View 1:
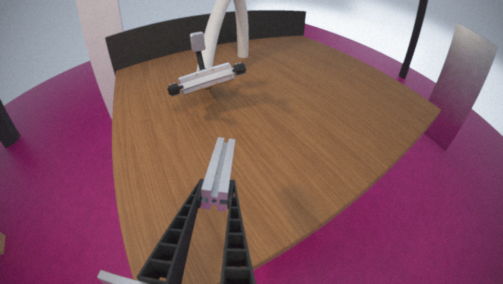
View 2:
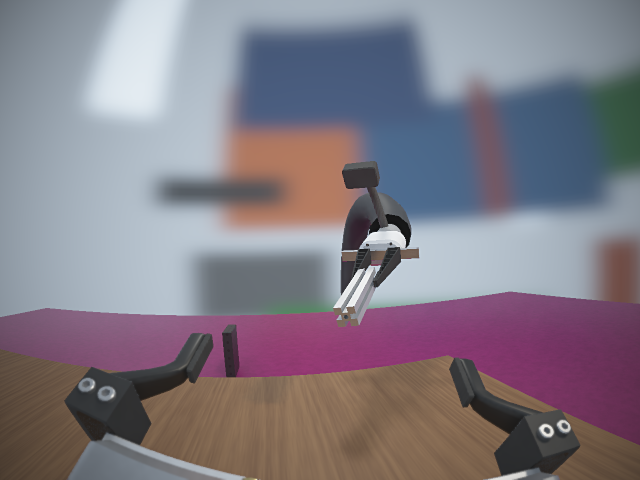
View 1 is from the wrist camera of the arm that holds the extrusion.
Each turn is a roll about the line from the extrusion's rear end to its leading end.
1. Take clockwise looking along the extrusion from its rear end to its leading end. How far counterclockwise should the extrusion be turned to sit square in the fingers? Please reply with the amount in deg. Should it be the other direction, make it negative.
7
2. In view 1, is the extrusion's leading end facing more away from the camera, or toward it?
Away
